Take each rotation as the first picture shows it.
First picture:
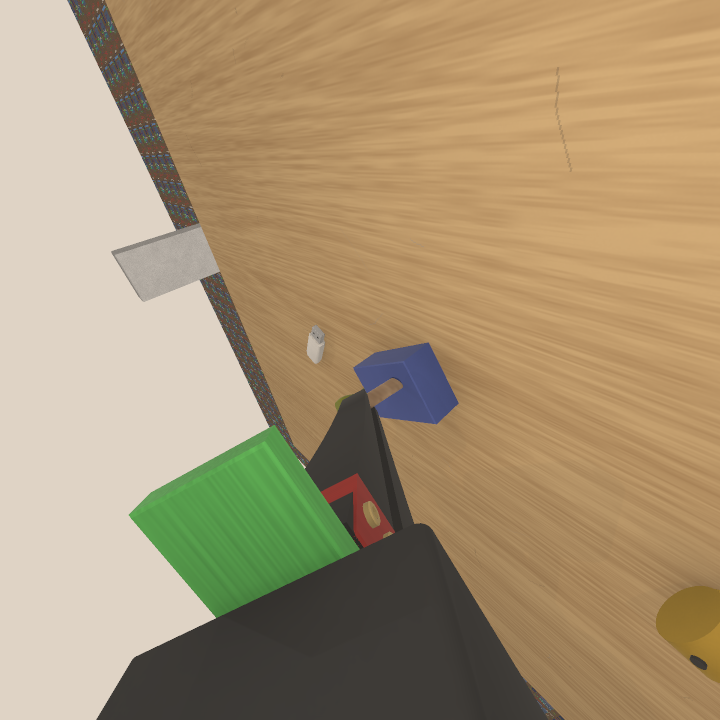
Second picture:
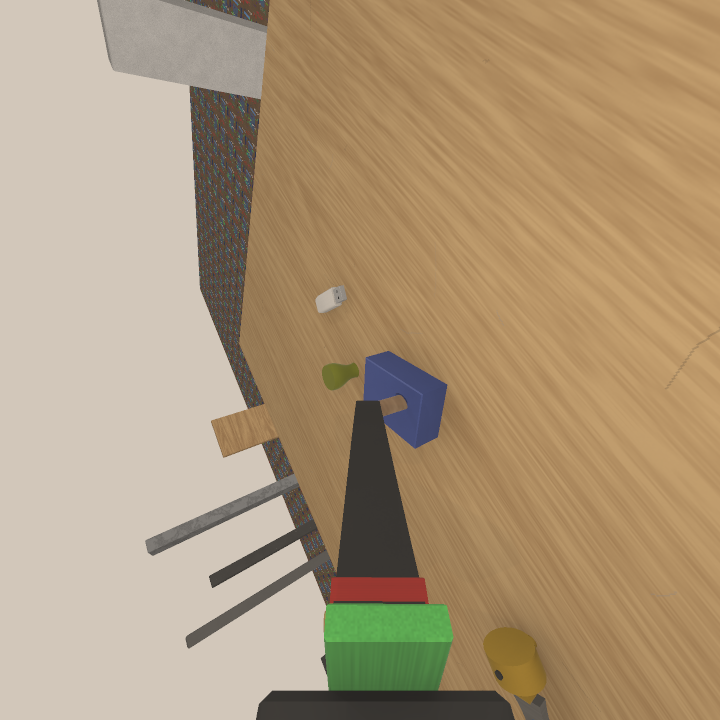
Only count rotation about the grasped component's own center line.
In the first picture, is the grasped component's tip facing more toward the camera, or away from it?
away
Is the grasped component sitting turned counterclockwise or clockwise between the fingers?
clockwise
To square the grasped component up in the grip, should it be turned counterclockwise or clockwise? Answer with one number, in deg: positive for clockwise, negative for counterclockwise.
-29
